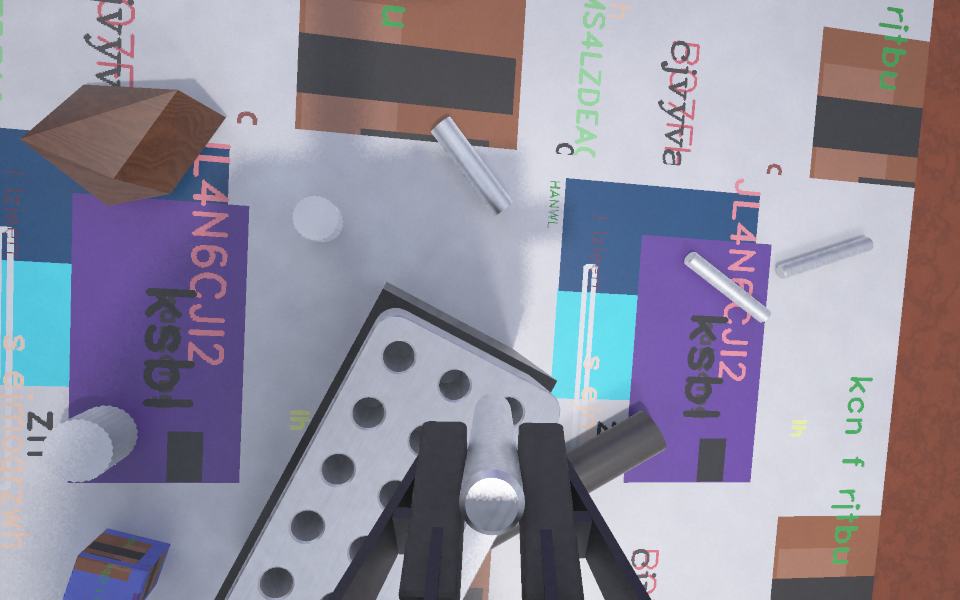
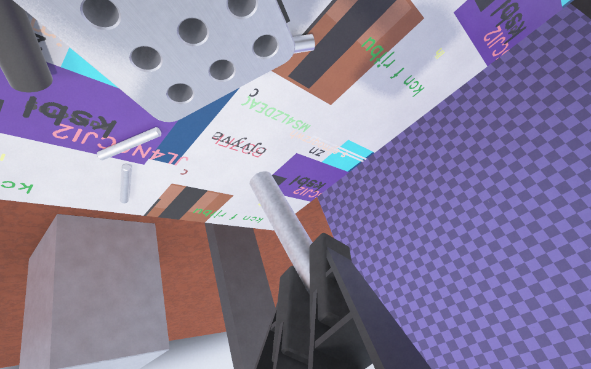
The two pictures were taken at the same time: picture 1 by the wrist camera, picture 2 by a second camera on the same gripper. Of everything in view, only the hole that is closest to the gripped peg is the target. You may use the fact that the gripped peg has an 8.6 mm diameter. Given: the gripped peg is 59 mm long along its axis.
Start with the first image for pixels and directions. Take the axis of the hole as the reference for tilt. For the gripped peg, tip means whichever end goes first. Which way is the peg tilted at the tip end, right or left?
Right
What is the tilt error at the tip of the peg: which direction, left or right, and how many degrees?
Right, 10°
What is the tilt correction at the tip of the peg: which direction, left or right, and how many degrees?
Left, 10°
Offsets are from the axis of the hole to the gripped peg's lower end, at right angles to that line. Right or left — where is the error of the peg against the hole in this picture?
Right
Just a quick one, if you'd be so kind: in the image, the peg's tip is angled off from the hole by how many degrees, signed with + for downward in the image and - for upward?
+4°
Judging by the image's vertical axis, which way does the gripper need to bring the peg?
Down
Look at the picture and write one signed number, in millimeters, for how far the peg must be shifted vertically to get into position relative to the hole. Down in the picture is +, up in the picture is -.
+5.3 mm
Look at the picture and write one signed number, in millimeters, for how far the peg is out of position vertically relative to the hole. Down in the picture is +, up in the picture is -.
-5.3 mm
